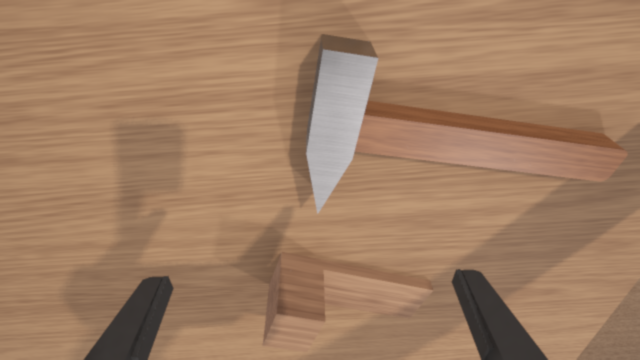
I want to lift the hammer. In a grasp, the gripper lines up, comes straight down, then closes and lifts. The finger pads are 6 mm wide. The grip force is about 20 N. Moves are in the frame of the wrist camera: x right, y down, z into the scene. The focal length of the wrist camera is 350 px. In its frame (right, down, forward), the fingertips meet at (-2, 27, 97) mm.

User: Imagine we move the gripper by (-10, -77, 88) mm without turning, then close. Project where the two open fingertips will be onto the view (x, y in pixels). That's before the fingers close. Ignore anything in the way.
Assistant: (223, 86) and (370, 84)

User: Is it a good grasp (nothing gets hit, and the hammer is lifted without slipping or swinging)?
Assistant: Yes

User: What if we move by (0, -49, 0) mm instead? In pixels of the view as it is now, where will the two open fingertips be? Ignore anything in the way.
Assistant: (171, 102) and (453, 97)

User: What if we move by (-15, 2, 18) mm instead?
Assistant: (149, 270) and (387, 265)
